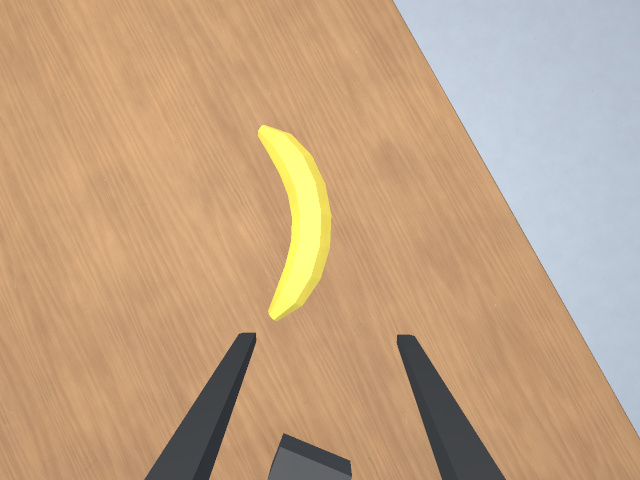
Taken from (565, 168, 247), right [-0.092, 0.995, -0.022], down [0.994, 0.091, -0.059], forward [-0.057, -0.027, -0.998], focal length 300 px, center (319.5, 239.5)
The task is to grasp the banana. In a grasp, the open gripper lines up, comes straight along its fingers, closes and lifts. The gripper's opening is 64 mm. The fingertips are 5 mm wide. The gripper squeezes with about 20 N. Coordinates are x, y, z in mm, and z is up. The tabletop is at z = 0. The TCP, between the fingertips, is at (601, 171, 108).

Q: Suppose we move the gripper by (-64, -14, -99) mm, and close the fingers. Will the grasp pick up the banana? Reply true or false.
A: true

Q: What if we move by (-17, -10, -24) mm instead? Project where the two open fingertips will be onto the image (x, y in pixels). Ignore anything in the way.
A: (251, 291) and (369, 292)

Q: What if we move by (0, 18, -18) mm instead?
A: (298, 330) and (423, 332)

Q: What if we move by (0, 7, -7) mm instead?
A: (273, 334) and (407, 335)

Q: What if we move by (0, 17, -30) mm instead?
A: (298, 325) and (414, 326)

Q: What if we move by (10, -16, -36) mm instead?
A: (241, 334) and (352, 335)

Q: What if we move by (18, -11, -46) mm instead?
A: (252, 345) and (357, 346)

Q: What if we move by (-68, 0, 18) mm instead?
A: (263, 178) and (420, 179)

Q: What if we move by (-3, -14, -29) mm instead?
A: (244, 315) and (360, 317)
